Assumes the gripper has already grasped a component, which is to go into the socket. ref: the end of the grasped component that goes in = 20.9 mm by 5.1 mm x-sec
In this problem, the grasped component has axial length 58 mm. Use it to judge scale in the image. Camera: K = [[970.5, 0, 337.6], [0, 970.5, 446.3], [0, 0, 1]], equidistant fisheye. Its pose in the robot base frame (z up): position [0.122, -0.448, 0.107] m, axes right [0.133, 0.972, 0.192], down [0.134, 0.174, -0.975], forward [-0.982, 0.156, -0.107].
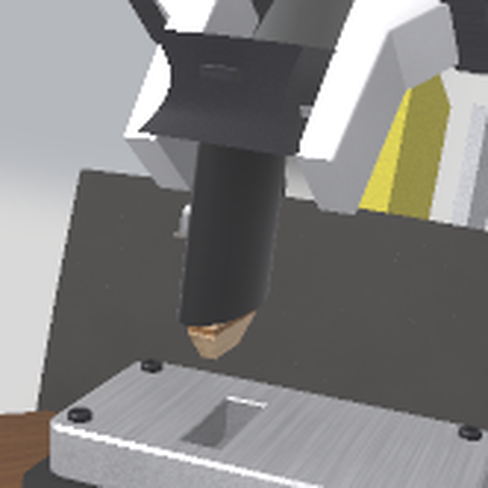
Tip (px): (220, 349)
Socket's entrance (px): (224, 421)
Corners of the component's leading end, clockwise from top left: (201, 356), (224, 340), (238, 343), (215, 359)
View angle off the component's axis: 72 degrees
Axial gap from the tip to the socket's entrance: 13.5 mm
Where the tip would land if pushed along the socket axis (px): (215, 415)
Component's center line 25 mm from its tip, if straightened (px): (230, 221)

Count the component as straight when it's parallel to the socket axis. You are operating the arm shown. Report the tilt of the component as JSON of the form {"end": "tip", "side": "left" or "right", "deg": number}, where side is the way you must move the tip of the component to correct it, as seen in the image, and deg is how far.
{"end": "tip", "side": "right", "deg": 2}

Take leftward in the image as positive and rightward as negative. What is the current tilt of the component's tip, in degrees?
2°

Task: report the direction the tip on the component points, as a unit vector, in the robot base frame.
[-0.28, 0.07, -0.96]

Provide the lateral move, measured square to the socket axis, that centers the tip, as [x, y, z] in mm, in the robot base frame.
[2.8, 1.8, -0.7]

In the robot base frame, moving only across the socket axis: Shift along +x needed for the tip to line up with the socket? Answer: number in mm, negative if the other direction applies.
2.8

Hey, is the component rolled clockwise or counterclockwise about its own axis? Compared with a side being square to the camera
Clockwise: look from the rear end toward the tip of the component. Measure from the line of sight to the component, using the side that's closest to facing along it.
Clockwise

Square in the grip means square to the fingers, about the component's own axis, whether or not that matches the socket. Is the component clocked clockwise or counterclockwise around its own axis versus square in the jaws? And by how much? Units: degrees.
4 degrees counterclockwise

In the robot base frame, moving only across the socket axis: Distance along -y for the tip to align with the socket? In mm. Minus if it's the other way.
-1.8

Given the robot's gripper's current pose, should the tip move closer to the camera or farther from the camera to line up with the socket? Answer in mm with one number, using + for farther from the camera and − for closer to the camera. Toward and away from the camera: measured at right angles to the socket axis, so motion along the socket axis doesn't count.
-2.9

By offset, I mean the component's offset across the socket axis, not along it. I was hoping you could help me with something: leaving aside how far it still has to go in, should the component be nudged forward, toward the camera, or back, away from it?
forward
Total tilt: 3 degrees
